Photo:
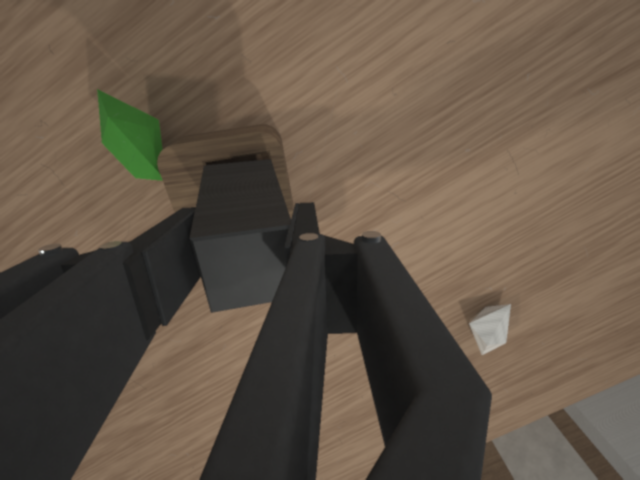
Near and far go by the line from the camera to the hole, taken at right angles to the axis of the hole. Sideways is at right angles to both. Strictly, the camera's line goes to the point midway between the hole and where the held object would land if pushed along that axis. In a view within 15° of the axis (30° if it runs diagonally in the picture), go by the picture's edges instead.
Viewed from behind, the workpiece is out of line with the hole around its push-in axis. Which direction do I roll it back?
Counterclockwise
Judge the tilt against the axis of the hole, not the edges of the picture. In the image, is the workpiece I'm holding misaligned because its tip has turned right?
No
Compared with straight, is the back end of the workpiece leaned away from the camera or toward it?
Away from the camera
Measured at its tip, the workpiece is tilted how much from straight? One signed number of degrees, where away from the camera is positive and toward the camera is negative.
-2.3°
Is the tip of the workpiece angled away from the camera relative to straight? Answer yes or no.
no
